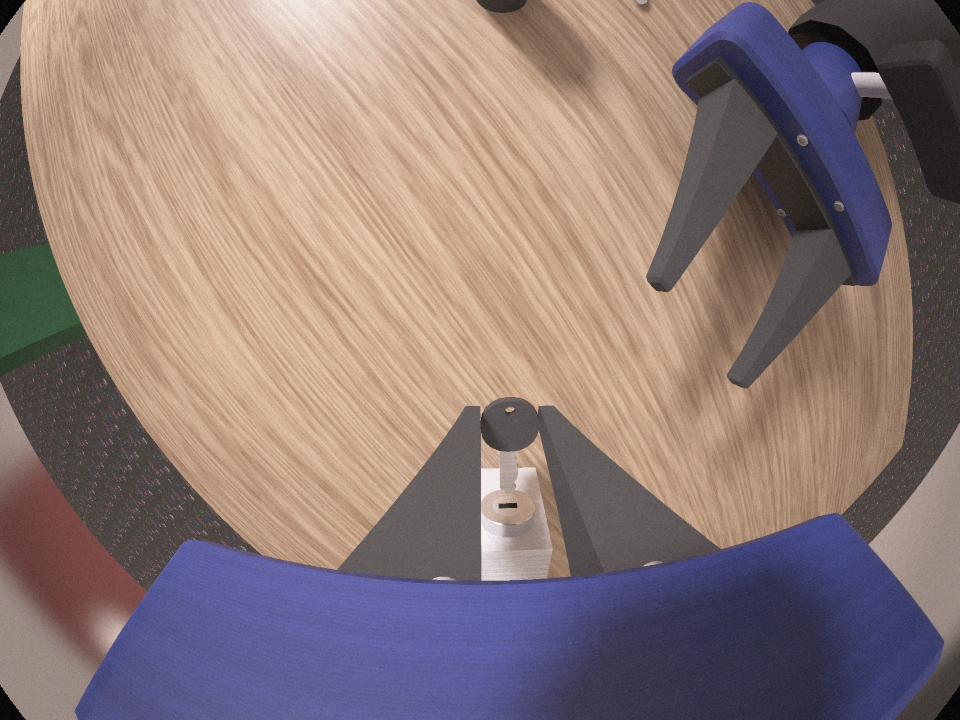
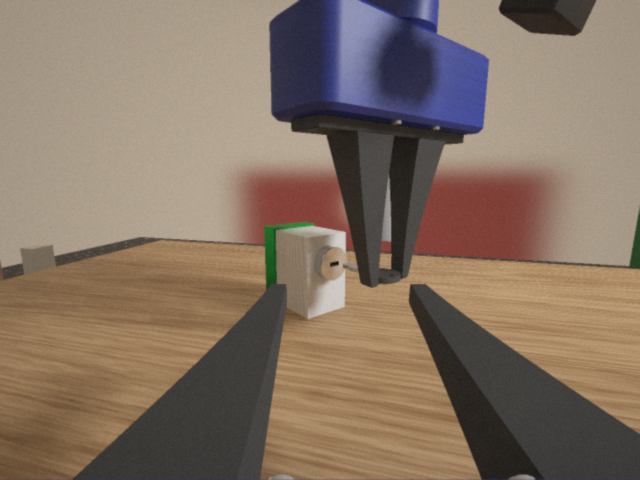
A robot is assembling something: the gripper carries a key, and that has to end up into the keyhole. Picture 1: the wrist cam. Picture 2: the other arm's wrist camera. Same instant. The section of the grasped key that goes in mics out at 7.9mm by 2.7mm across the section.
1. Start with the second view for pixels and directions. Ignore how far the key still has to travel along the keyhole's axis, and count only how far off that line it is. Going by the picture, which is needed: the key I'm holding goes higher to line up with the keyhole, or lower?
lower
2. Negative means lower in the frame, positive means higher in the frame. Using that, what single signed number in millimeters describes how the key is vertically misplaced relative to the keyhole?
+1 mm
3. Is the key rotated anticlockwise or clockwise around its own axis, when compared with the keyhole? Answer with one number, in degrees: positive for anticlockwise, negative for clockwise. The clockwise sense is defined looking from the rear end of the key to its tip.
0
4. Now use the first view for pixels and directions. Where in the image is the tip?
(508, 491)
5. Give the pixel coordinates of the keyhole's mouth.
(507, 505)
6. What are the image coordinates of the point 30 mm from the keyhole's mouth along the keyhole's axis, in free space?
(510, 452)
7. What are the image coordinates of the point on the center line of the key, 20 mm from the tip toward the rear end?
(509, 453)
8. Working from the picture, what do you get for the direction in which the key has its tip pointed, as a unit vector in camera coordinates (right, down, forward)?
[0.03, 0.94, 0.34]
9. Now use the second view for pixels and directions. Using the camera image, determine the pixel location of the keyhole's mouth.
(334, 263)
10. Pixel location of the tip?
(344, 265)
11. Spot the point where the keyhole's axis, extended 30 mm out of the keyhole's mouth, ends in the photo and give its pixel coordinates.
(364, 272)
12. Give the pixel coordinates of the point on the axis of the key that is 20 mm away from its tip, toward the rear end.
(365, 271)
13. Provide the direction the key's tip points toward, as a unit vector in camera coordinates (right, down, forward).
[-0.65, -0.14, 0.75]
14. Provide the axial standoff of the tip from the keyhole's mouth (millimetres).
10
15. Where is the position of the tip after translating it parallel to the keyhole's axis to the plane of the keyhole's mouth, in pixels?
(334, 262)
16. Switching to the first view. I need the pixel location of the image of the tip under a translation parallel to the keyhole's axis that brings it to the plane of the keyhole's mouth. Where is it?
(507, 507)
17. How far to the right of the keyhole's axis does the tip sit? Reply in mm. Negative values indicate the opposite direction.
0
